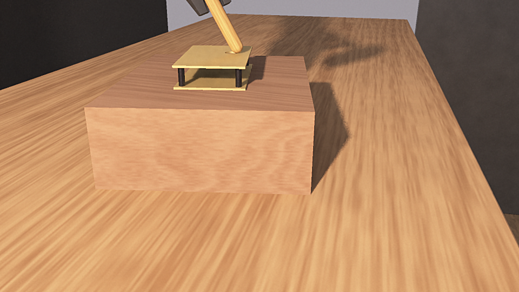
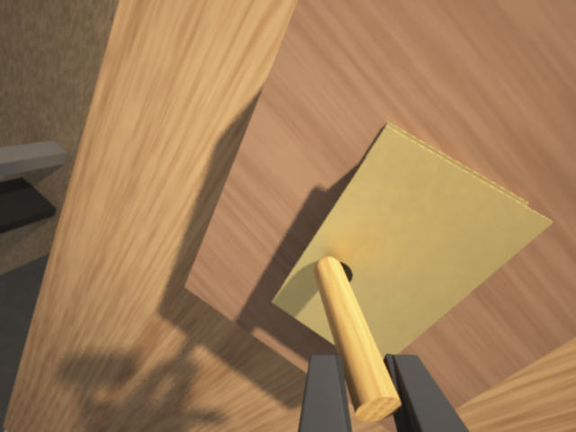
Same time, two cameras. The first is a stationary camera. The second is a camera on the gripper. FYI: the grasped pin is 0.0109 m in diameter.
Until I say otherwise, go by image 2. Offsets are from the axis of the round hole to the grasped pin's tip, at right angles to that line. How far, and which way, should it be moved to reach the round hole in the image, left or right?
6.3 mm right
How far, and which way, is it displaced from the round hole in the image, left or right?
6.3 mm left
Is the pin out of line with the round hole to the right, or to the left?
left
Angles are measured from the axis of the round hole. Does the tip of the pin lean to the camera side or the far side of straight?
It leans to the camera side, by 2°.
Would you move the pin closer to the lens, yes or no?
No
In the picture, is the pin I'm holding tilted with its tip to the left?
Yes
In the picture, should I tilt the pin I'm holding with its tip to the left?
No
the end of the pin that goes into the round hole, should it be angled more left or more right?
right
